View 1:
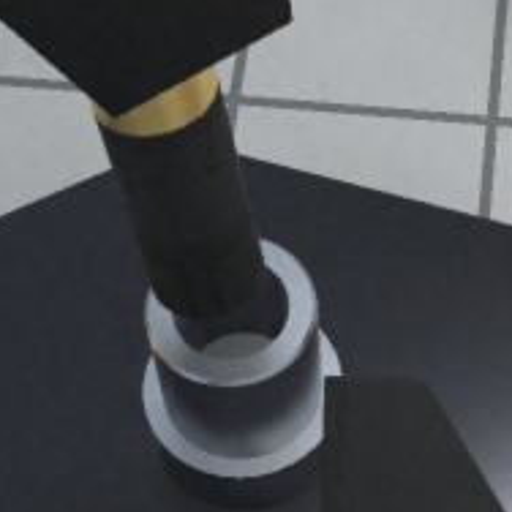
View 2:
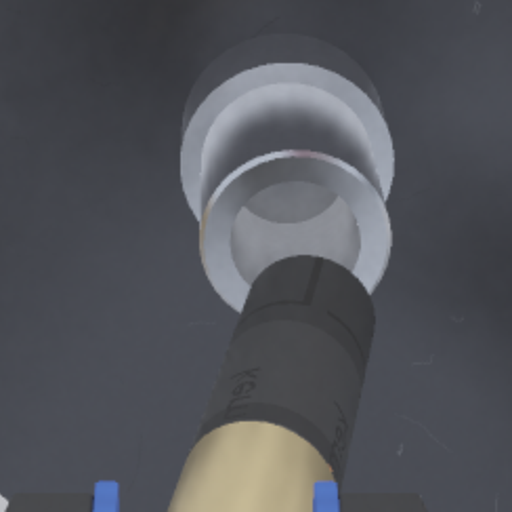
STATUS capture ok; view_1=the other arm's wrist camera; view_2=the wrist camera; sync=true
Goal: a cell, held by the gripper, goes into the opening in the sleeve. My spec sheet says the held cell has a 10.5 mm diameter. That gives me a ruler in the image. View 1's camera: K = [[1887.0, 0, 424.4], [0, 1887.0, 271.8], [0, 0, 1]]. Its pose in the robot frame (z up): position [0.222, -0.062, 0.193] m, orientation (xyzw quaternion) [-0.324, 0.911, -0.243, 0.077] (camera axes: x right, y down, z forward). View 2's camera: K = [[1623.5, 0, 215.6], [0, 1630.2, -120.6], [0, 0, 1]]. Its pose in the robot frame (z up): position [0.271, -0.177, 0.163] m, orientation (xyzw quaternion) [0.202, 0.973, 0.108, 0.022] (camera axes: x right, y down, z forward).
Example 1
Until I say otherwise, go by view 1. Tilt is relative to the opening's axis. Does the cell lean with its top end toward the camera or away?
away
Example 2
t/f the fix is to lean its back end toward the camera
true
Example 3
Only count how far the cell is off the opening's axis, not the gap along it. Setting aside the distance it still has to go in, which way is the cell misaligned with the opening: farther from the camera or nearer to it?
Nearer
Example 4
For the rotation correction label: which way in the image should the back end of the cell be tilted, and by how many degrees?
Right, 4°
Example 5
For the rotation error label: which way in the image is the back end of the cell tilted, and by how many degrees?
Left, 4°
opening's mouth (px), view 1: (230, 307)
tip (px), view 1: (208, 275)
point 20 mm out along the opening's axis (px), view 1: (213, 196)
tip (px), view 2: (310, 312)
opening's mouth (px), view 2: (295, 242)
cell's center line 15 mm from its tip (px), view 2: (281, 415)
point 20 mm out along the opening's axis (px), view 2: (308, 361)
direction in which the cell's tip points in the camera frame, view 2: [0.20, -0.24, 0.95]
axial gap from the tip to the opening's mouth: 8.9 mm
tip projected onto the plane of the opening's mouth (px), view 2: (304, 262)
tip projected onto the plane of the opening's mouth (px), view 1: (216, 321)
